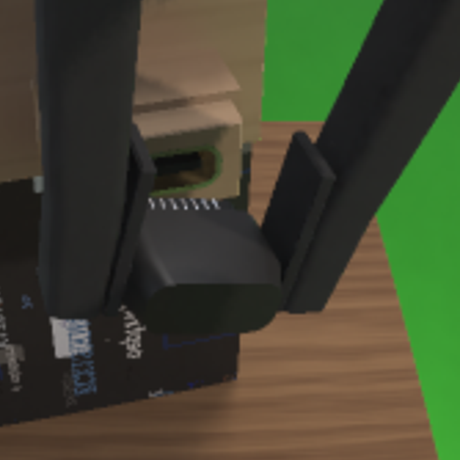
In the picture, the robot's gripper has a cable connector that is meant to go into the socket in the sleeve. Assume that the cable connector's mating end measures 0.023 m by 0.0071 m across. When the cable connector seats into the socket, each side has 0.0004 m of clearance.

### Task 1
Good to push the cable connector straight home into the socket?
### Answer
No. Turn the cable connector 14 deg counterclockwise, as seen from its tail end. Then push it straight in.
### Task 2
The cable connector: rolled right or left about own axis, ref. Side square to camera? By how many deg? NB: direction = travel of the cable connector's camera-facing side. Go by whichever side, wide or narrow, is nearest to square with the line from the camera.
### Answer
Right, 32 deg
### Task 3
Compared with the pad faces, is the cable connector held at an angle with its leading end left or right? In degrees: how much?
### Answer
0 deg
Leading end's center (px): [171, 213]
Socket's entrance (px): [155, 174]
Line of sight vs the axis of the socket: 39 deg
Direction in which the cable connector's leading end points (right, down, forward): [-0.24, -0.52, 0.82]
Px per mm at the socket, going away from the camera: 4.2
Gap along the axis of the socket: 11.3 mm
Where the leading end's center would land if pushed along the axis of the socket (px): [155, 176]
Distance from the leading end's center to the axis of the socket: 0.3 mm
